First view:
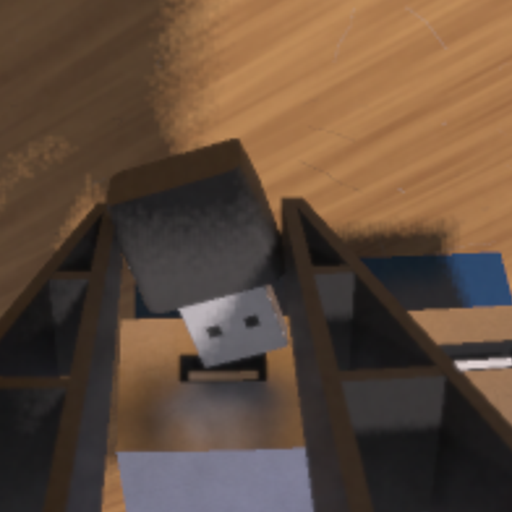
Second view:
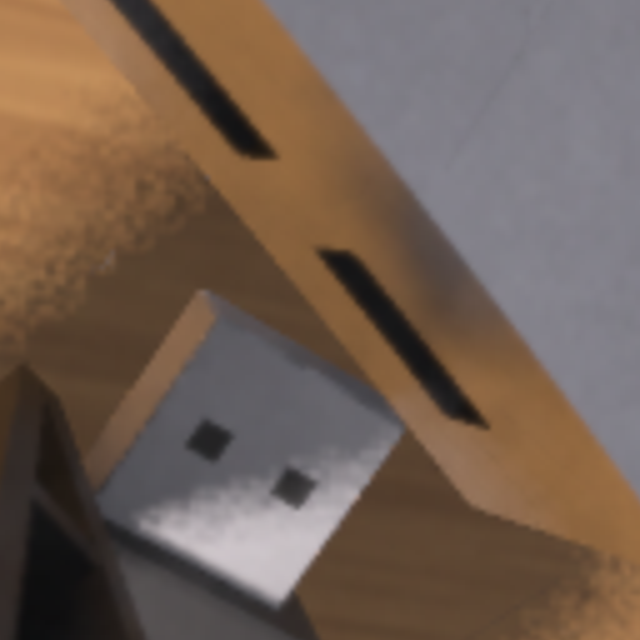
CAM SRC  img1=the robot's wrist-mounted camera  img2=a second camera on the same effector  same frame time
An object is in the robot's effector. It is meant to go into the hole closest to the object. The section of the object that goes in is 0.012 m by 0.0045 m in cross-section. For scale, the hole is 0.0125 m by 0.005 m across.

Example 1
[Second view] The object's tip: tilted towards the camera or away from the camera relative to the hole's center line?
Towards

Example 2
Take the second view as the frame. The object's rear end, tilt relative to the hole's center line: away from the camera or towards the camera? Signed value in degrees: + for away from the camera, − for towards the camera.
25

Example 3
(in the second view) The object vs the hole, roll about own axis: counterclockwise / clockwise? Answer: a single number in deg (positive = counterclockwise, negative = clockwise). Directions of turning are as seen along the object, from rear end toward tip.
0

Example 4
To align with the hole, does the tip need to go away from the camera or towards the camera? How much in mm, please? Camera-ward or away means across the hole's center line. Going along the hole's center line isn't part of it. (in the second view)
Away, 1 mm

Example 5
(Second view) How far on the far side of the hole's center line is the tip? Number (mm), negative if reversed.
-1

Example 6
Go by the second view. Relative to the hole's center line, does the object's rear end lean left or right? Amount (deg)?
Right, 9°

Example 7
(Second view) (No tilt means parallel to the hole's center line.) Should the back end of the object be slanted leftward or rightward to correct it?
It should be slanted leftward.
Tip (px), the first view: (246, 348)
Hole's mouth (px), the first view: (223, 367)
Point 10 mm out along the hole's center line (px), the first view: (223, 326)
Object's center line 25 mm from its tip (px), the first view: (184, 199)
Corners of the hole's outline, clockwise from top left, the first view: (178, 354), (266, 351), (268, 381), (178, 383)
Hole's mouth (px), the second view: (402, 338)
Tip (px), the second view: (305, 356)
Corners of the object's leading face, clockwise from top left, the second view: (199, 284), (384, 394), (409, 427), (218, 314)
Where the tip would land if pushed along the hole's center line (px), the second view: (367, 292)
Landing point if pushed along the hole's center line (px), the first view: (246, 367)
